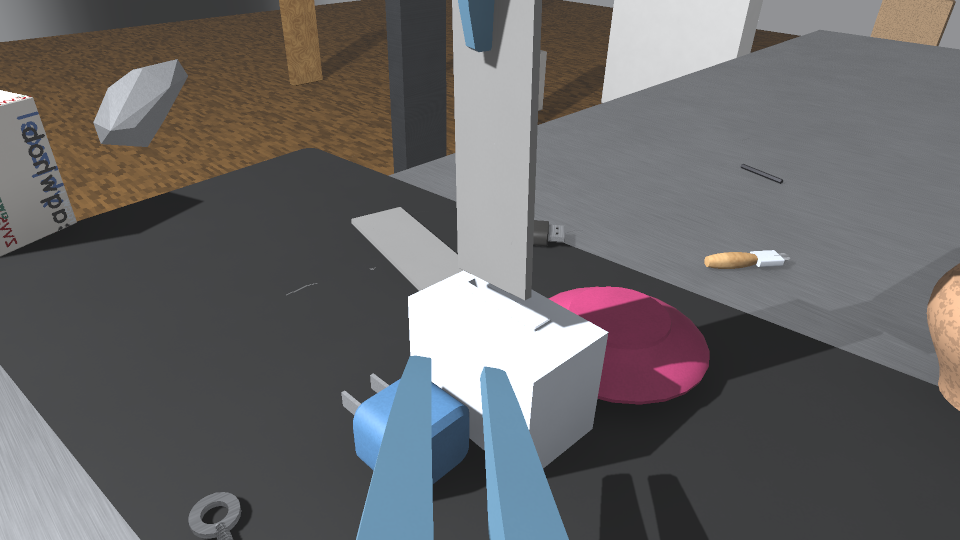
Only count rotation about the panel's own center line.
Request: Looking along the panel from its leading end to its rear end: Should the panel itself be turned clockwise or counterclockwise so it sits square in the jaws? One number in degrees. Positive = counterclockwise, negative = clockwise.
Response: 7.8

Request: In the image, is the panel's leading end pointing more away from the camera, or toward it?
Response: away

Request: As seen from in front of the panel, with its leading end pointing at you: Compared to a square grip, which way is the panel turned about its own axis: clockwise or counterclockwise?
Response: clockwise
